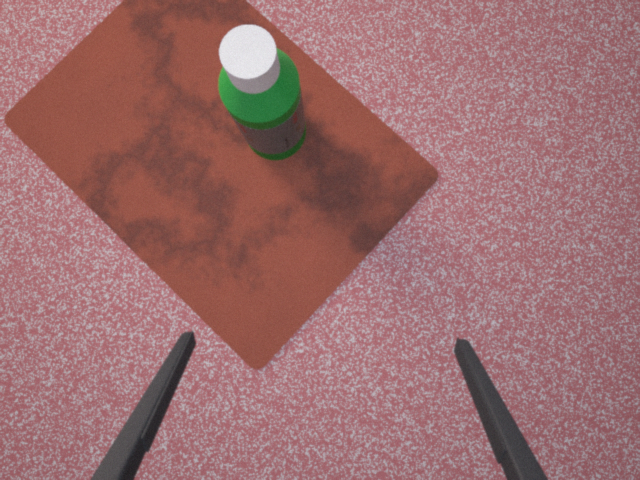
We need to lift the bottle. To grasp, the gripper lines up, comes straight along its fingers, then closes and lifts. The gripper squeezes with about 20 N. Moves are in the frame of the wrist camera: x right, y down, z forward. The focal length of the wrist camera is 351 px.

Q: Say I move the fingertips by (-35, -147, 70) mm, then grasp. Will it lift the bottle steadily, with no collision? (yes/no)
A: yes
